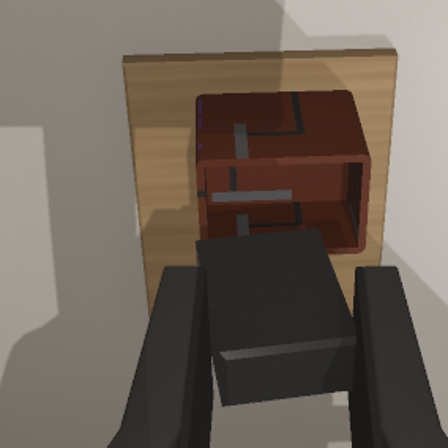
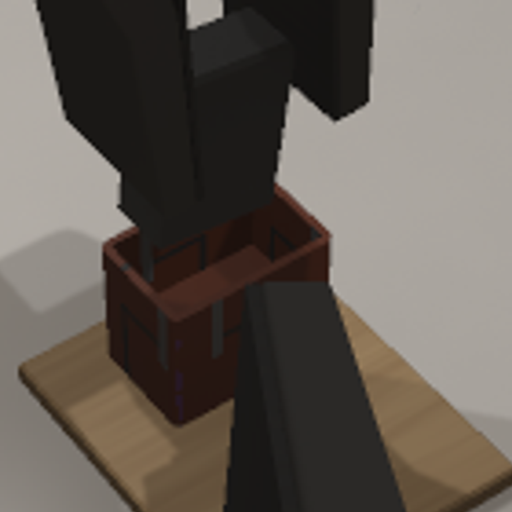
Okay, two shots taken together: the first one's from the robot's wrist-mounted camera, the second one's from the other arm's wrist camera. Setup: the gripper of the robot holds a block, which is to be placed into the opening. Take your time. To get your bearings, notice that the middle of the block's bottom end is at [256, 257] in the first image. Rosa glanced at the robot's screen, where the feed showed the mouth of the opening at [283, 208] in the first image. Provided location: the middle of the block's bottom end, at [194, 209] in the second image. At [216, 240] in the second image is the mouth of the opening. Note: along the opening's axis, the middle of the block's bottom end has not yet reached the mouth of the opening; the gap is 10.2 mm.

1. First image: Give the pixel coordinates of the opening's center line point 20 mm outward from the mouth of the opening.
[294, 285]
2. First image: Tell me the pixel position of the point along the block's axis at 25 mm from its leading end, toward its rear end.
[288, 368]
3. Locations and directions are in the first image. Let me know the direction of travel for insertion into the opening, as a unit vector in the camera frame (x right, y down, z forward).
[-0.07, -0.64, 0.77]
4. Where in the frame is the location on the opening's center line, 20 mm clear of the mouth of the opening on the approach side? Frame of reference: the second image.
[216, 130]
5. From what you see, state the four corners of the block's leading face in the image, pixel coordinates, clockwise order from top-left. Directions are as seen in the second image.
[125, 213], [227, 171], [263, 205], [160, 249]
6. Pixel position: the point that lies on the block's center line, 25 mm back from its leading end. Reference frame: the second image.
[213, 53]
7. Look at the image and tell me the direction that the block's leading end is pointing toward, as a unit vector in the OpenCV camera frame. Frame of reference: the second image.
[-0.02, 0.67, 0.74]
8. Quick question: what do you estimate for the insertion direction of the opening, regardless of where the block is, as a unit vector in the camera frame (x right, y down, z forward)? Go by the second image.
[0.08, 0.62, 0.78]
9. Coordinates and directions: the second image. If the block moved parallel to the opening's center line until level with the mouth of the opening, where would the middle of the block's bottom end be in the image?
[195, 264]
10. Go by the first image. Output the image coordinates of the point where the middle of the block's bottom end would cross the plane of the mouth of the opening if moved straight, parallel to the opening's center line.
[253, 220]
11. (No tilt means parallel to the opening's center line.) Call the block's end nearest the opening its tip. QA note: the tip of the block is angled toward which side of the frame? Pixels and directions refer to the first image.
Left
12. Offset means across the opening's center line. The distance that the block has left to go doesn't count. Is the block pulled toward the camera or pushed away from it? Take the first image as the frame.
pushed
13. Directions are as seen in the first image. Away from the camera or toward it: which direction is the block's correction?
Toward the camera.
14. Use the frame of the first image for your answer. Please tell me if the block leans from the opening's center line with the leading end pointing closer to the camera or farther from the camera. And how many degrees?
closer, 1 degree
